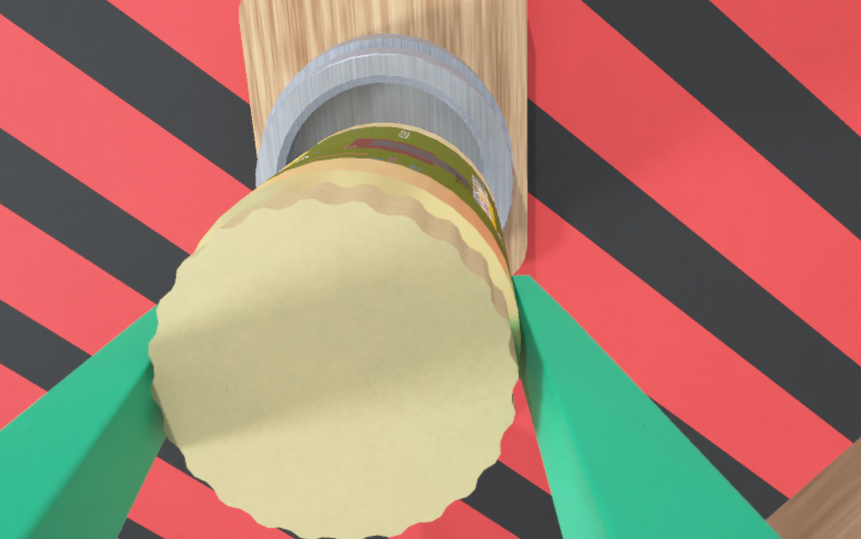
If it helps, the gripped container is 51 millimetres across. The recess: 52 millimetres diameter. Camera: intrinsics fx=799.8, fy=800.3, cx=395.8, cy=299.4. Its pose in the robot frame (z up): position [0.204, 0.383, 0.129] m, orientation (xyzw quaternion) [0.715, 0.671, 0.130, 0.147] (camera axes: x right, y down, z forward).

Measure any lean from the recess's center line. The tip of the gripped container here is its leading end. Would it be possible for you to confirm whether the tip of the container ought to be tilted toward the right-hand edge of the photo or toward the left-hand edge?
It ought to be tilted toward the left-hand edge.

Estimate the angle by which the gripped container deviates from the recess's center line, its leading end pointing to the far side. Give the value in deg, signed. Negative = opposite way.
4.1

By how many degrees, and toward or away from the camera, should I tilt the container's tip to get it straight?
4.1 degrees, toward the camera.

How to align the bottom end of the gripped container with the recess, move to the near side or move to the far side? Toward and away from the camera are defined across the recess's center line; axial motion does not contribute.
near side

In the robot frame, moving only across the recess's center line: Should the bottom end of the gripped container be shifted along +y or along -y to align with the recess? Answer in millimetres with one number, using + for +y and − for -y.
-0.8

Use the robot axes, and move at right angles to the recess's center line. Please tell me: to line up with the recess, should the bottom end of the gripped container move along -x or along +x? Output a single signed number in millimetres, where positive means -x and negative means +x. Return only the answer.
3.8

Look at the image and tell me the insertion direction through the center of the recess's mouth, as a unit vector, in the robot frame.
[0.00, 0.00, -1.00]

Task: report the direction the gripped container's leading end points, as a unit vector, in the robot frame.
[0.08, 0.06, -0.99]

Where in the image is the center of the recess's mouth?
(384, 187)

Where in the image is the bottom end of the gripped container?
(386, 236)

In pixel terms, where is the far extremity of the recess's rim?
(376, 281)

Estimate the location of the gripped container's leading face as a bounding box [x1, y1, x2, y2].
[283, 131, 490, 334]

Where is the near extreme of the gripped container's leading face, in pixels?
(395, 131)

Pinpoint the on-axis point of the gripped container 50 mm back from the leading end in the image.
(358, 308)

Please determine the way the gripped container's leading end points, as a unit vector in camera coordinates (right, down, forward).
[0.08, -0.31, 0.95]

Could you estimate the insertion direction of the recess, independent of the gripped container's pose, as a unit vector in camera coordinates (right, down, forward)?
[0.01, -0.38, 0.92]

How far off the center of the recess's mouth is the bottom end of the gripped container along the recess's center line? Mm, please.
Can't tell exactly when looking along the axis: about 26 to 48 mm. A look from the side would settle it.

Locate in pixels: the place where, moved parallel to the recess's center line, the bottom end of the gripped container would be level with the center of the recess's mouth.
(388, 202)

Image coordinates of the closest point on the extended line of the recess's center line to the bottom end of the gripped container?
(381, 220)
